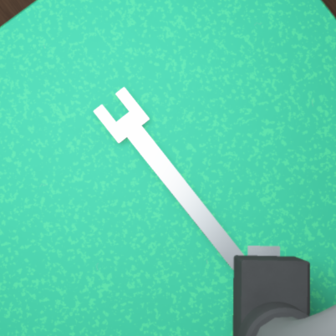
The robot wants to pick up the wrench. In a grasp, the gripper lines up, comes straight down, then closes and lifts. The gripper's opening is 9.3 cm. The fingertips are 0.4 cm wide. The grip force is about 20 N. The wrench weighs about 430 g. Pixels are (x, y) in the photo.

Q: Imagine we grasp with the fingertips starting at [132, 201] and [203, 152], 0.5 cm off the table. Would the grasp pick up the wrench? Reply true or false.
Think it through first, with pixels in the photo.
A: Way in: clear.
The fingers overlap it by 0.7 cm from their tips.
Width at the pads: 1.9 cm
Once gripped, the pads press on it head-on.
Weight: about 430 g
Center of mass: [168, 174], 0.2 cm horizontally from the middle of where it's gripped
The pads can hold that.
Answer: true
